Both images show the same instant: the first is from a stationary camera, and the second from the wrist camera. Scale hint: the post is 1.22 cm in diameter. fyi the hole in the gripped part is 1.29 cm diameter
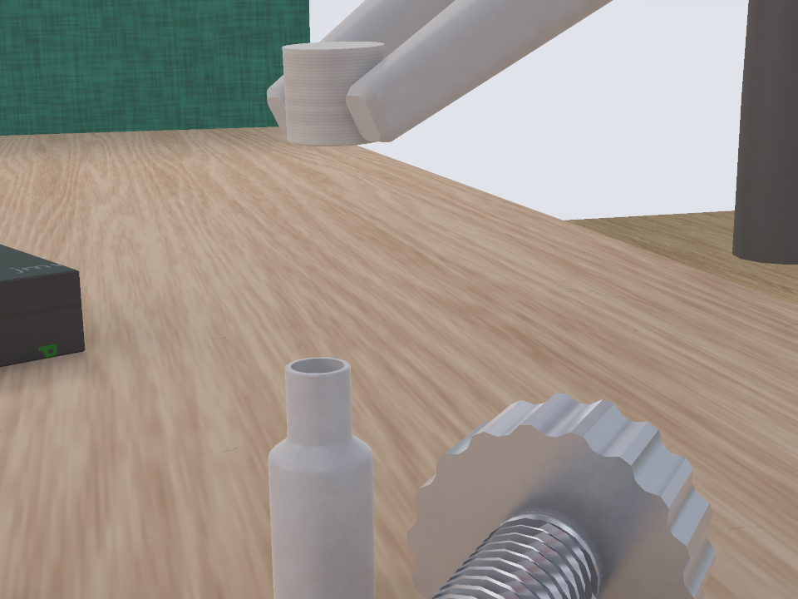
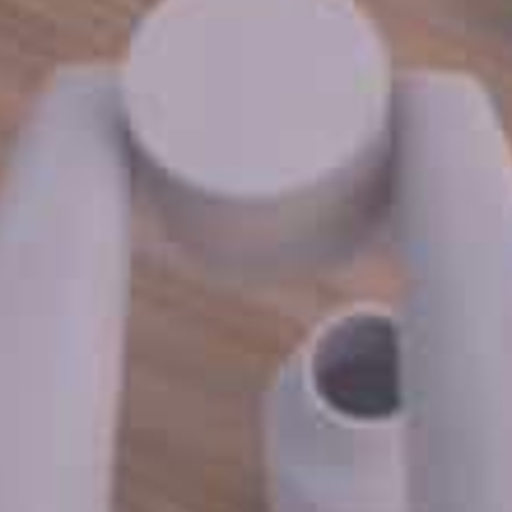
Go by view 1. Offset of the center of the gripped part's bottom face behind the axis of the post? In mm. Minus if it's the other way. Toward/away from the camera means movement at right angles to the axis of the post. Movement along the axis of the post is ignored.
-6.4
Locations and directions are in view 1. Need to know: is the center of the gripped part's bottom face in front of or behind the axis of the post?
In front
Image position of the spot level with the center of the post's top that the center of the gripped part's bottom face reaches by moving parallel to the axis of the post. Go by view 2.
(279, 363)
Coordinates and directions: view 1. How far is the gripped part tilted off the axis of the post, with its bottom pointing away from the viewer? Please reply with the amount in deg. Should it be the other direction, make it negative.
4
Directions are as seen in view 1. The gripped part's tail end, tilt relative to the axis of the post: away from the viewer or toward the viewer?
Toward
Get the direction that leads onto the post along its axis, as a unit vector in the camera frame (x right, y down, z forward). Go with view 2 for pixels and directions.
[0.02, 0.42, 0.91]
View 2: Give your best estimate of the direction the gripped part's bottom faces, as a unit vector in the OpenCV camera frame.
[0.06, 0.47, 0.88]
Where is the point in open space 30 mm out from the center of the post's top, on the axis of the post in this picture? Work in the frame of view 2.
(375, 247)
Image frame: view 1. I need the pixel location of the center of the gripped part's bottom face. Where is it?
(337, 138)
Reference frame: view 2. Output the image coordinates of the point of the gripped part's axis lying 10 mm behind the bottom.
(260, 117)
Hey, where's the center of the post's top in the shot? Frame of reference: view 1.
(317, 365)
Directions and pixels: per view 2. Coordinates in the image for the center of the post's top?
(367, 366)
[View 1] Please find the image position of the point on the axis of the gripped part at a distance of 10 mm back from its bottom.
(334, 80)
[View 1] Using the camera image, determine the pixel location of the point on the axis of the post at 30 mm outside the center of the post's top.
(312, 205)
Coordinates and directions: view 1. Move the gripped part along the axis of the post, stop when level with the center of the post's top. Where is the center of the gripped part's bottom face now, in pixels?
(343, 374)
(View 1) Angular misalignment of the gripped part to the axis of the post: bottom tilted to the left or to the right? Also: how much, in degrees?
1° right
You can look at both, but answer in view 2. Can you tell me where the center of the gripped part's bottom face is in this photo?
(270, 182)
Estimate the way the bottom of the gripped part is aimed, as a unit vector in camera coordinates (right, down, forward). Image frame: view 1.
[0.03, 0.96, 0.29]
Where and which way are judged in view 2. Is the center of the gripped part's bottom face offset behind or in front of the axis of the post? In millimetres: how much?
0.1 mm behind
